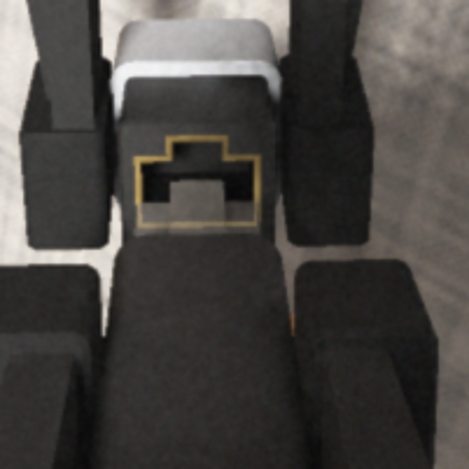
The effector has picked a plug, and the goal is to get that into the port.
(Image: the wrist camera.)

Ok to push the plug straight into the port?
Yes. It's lined up and straight, so push it straight in.
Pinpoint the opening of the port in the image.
[197, 191]
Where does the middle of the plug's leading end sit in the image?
[197, 232]
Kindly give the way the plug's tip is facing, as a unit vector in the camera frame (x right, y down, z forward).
[-0.01, -0.36, 0.93]
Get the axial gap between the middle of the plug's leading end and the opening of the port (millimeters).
11.4 mm
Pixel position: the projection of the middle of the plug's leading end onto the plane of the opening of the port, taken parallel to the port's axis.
[196, 190]
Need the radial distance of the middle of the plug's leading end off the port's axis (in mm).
0.1 mm
